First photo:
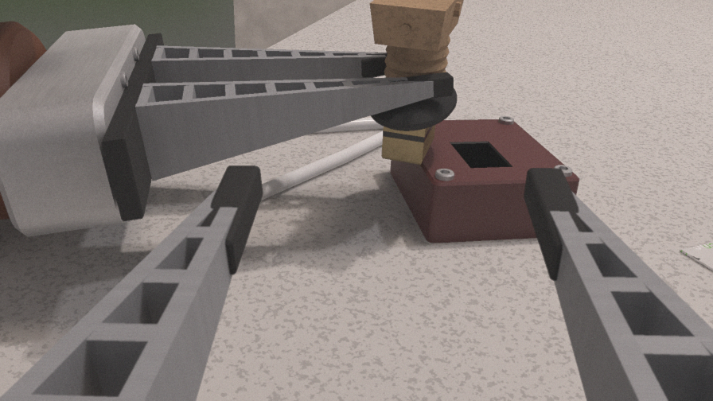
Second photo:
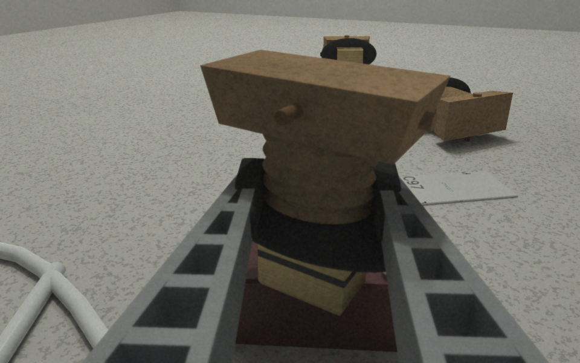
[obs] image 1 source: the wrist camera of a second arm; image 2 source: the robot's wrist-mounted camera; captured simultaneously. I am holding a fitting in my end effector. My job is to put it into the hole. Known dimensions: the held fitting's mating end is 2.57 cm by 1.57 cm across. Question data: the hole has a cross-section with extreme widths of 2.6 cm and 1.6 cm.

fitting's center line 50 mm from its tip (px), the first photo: [420, 22]
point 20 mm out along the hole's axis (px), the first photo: [486, 106]
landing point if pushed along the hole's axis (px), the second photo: [311, 288]
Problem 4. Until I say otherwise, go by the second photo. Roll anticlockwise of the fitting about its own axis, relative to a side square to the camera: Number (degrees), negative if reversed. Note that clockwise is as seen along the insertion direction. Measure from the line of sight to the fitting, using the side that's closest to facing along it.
-26
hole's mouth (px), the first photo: [479, 154]
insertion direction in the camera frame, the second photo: [0.01, 0.90, 0.43]
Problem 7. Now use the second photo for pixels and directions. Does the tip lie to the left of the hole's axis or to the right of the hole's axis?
left
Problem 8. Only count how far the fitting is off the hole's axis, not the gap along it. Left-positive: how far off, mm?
3.3 mm
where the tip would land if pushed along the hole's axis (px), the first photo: [408, 153]
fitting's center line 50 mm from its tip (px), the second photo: [320, 113]
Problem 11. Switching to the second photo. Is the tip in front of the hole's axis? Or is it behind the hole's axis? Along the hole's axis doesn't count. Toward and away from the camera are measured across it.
in front
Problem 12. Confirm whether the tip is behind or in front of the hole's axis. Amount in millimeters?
in front, 28.9 mm
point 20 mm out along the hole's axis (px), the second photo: [324, 181]
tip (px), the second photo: [311, 284]
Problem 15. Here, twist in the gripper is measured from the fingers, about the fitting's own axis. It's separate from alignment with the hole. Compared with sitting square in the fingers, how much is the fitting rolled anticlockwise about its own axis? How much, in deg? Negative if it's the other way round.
-27
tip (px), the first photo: [408, 149]
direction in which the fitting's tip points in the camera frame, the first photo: [-0.04, 0.88, 0.47]
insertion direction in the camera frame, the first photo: [-0.04, 0.90, 0.44]
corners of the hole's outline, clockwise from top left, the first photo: [451, 142], [487, 141], [511, 166], [471, 167]
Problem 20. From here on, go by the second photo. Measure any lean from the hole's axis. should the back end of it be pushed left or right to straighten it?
left
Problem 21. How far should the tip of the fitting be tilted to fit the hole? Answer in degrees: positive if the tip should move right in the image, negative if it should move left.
+2°
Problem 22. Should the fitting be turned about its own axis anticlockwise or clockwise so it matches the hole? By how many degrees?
anticlockwise, 26°
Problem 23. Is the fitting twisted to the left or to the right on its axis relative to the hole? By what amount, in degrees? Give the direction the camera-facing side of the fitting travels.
left, 26°
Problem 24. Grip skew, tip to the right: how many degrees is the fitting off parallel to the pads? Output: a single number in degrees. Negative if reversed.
-2
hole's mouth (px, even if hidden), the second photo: [323, 234]
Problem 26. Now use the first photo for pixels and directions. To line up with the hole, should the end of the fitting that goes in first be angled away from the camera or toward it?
toward
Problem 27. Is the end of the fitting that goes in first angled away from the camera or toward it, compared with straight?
away
